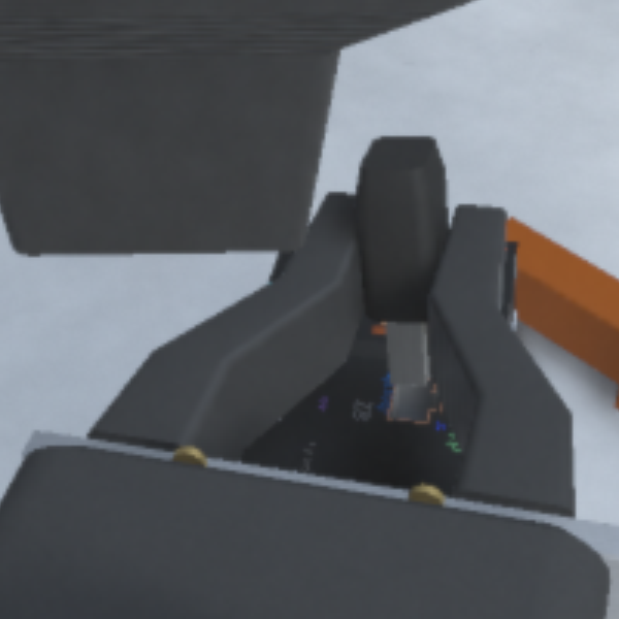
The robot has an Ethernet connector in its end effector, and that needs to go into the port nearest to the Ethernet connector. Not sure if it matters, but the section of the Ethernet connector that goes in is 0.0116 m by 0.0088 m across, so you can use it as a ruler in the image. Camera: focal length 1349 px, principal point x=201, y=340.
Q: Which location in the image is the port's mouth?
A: x=411, y=398

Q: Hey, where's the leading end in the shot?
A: x=414, y=369

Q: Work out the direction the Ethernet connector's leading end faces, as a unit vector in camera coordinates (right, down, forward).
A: [0.15, 0.84, 0.52]

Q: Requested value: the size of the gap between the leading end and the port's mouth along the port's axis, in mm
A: 10.7

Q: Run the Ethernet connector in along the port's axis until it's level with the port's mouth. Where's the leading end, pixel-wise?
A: x=415, y=411

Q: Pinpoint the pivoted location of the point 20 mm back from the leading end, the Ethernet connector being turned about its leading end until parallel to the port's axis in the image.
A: x=413, y=284

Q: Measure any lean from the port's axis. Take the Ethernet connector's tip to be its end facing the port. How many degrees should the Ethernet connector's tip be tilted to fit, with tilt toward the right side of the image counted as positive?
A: -3°

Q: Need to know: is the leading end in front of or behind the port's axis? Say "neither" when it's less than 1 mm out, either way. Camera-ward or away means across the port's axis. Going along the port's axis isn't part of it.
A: In front

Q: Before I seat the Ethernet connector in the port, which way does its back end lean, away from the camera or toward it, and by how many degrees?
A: Away from the camera, by 7 degrees.

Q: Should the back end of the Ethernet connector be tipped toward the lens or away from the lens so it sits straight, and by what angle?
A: Toward the lens, 7°
